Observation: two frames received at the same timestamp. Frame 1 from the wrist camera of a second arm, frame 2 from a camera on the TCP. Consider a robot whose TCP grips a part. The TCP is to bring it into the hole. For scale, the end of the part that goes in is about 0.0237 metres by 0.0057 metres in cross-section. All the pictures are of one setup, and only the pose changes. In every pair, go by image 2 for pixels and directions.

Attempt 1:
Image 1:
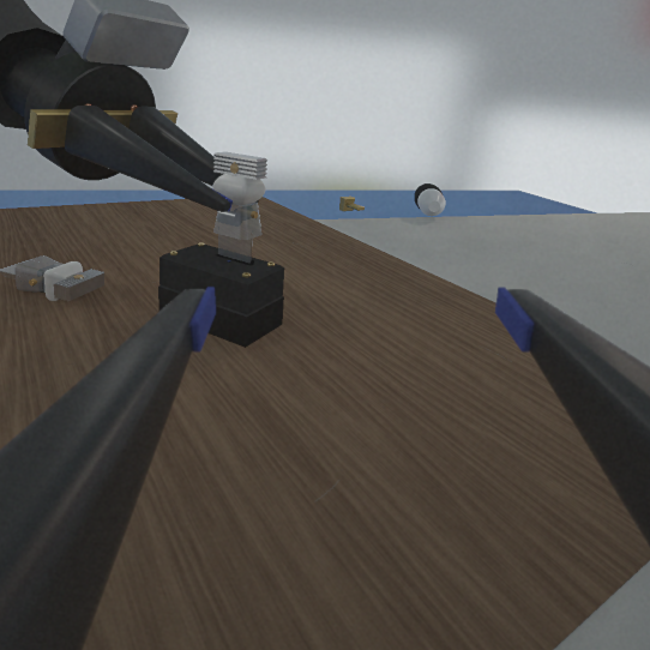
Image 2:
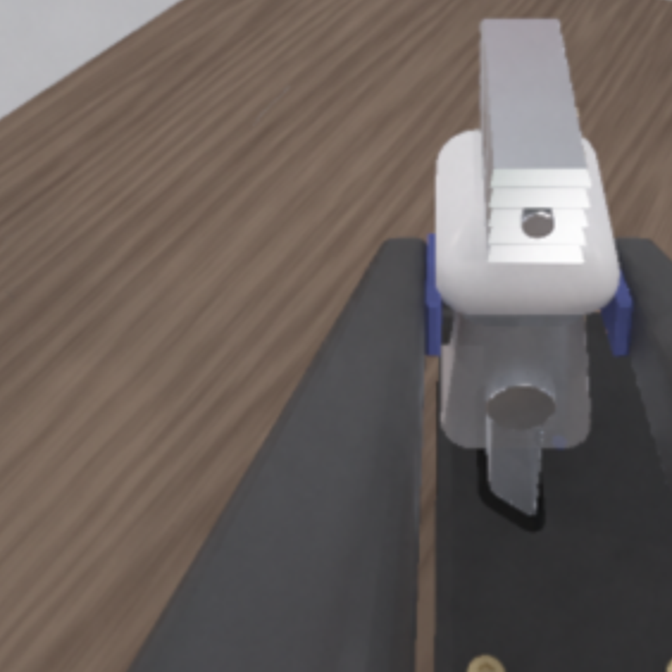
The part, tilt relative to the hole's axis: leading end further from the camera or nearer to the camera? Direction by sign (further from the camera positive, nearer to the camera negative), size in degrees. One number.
0

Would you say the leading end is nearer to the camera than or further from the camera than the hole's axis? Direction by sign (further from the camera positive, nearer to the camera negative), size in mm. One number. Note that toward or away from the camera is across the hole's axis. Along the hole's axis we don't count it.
0
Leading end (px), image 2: (507, 440)
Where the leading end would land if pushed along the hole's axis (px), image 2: (507, 443)
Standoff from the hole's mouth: 1 mm

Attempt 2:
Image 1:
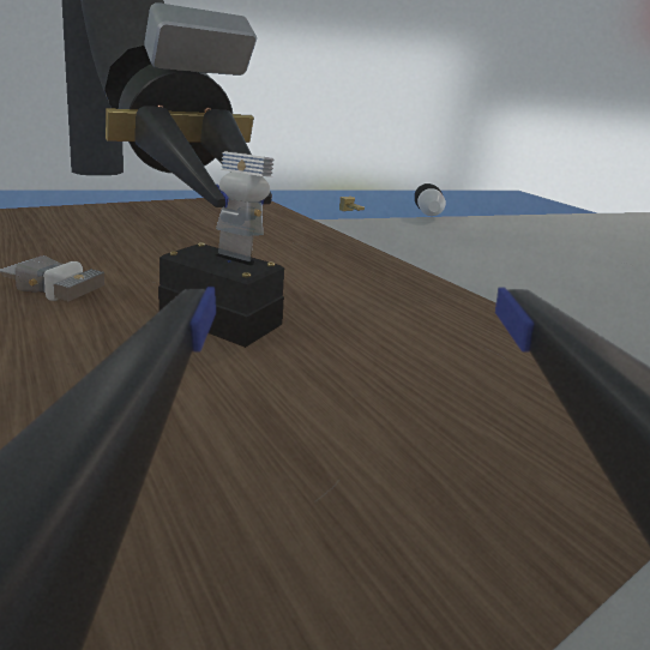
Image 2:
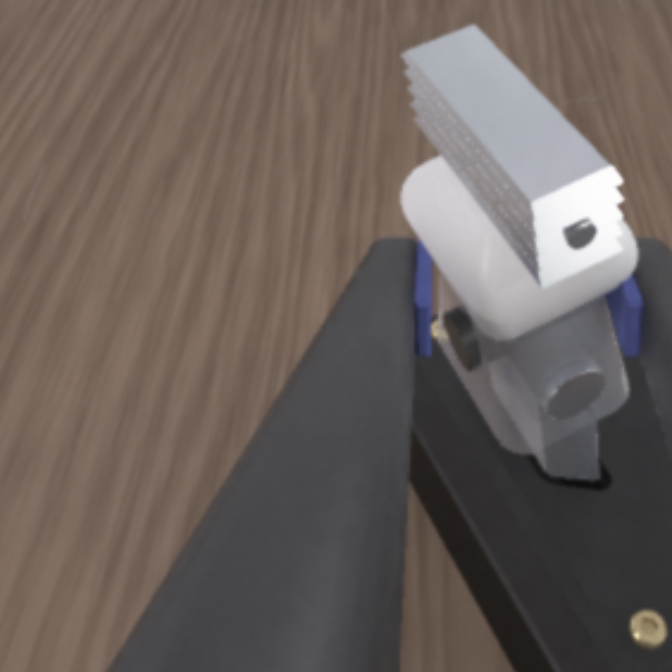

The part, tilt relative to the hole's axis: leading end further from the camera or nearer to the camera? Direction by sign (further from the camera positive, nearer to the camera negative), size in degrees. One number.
6

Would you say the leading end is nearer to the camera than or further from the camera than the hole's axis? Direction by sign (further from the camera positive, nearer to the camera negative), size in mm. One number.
-1
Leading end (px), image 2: (536, 421)
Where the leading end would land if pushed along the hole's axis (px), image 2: (536, 425)
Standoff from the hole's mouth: 1 mm

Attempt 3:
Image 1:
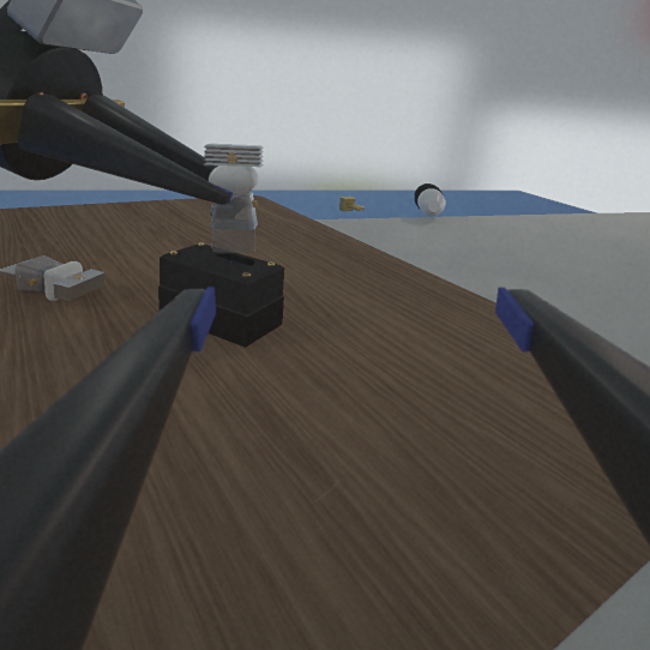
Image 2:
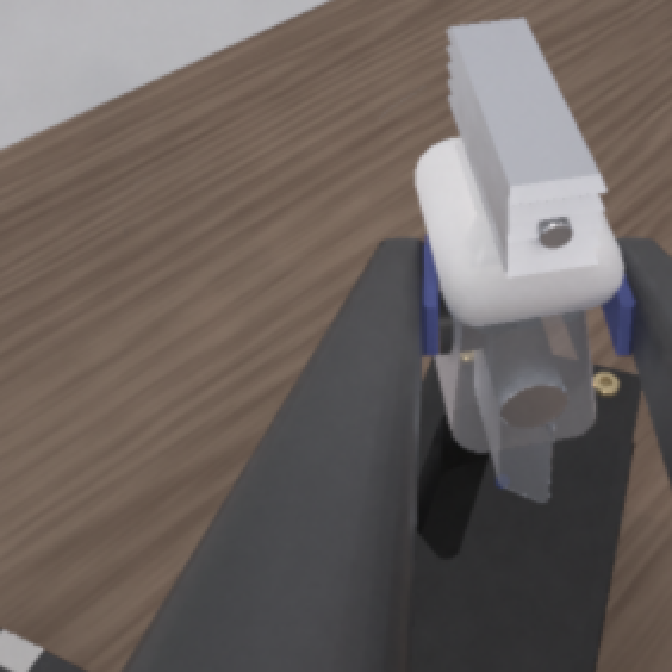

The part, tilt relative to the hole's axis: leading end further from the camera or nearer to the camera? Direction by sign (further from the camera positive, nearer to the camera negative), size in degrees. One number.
2

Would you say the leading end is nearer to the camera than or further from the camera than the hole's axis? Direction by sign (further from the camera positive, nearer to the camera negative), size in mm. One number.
2
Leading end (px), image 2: (505, 432)
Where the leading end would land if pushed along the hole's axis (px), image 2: (504, 461)
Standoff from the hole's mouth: 7 mm

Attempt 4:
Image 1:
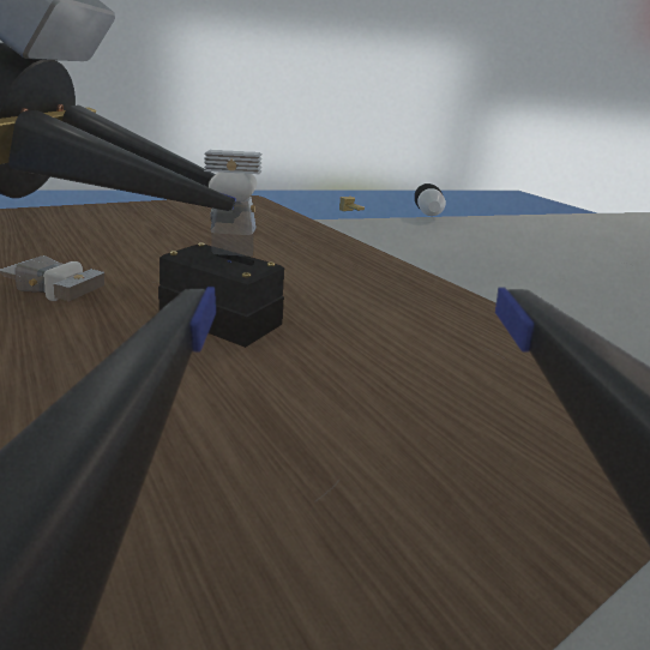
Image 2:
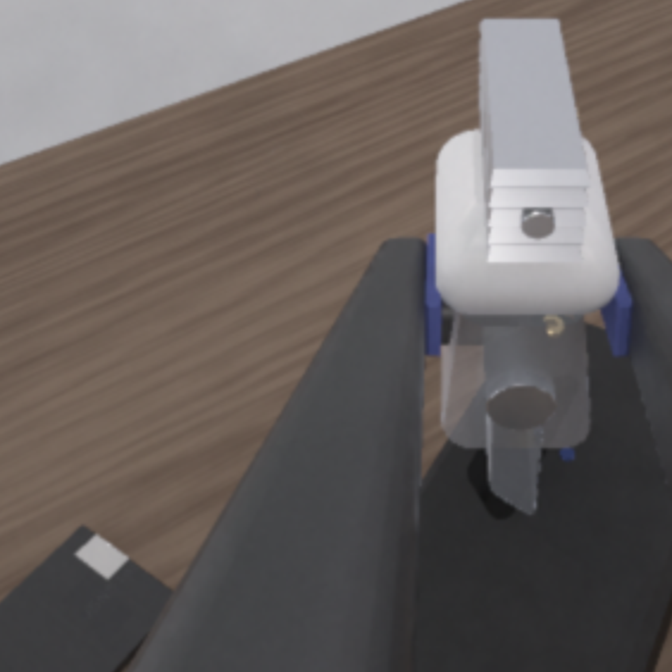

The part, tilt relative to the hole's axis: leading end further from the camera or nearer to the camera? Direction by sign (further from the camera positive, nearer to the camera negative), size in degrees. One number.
1

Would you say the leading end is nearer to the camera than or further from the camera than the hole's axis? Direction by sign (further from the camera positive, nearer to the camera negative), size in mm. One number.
-3
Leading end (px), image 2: (507, 440)
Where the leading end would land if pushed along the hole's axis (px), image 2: (507, 450)
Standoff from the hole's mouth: 2 mm

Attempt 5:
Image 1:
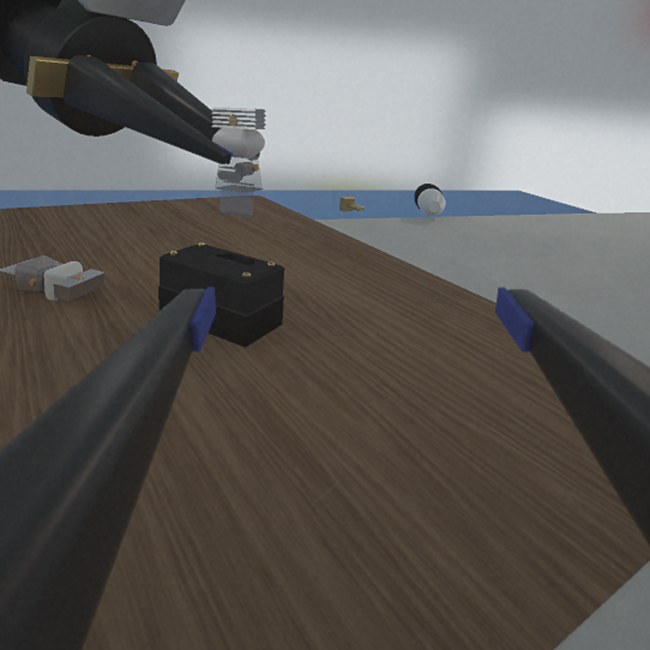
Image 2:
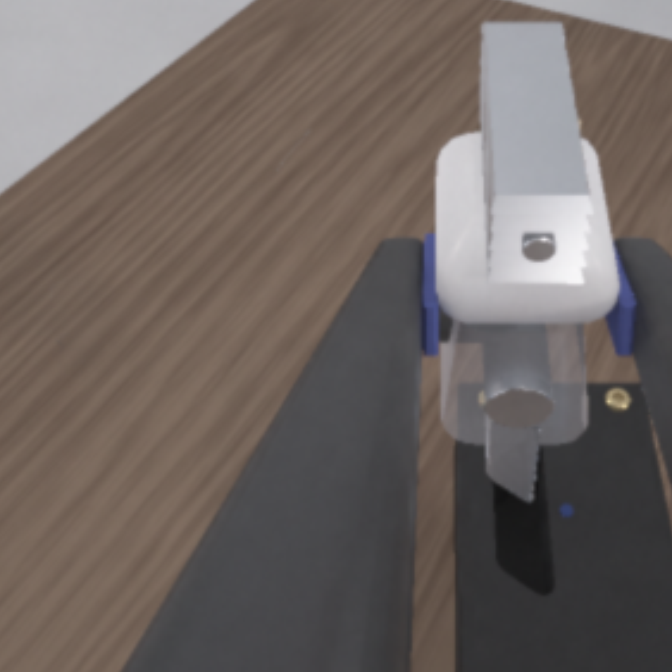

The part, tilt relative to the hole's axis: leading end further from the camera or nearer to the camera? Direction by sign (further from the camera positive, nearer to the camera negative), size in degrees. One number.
3

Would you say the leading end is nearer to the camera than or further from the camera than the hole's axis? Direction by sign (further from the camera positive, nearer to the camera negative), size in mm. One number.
-2
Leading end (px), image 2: (505, 425)
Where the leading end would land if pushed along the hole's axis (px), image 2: (499, 523)
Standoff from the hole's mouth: 25 mm

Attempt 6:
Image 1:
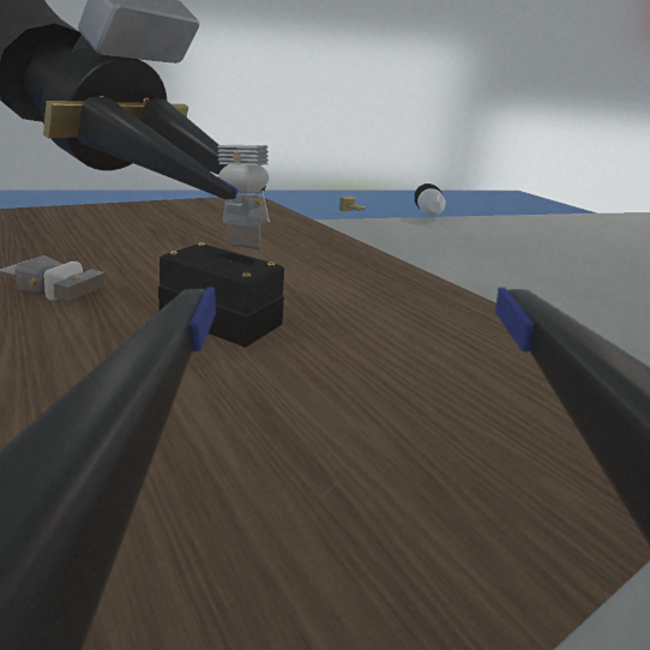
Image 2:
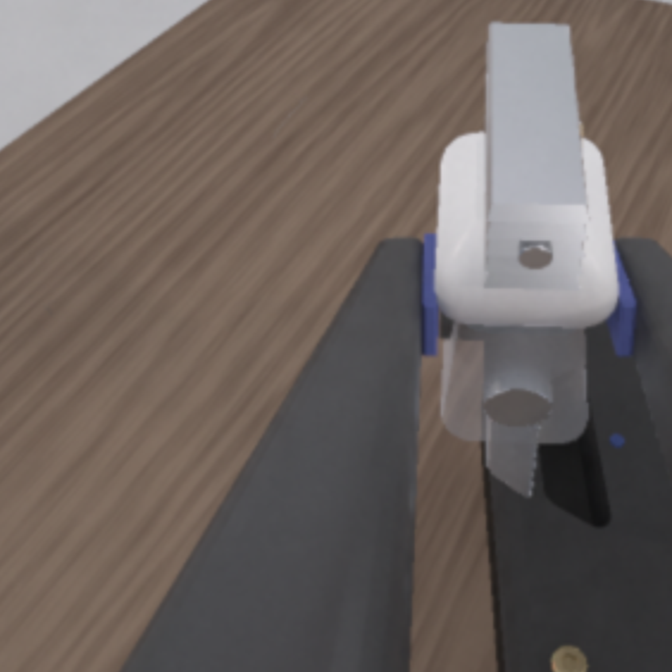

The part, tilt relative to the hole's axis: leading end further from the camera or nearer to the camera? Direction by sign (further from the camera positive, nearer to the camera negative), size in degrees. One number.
6
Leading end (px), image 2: (507, 420)
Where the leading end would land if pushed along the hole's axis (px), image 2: (506, 443)
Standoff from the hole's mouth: 5 mm
